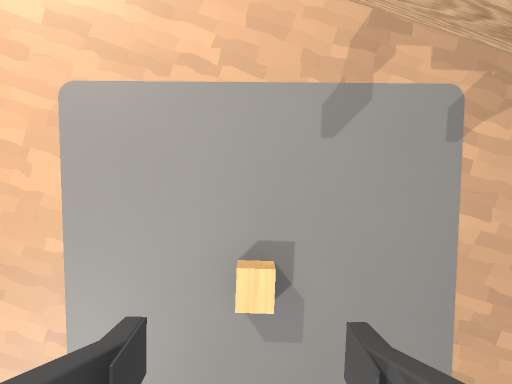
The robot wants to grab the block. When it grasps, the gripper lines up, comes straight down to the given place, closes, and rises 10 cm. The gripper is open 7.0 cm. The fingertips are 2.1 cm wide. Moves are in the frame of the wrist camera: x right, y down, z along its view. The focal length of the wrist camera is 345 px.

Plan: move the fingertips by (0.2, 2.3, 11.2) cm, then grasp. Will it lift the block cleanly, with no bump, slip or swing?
Yes
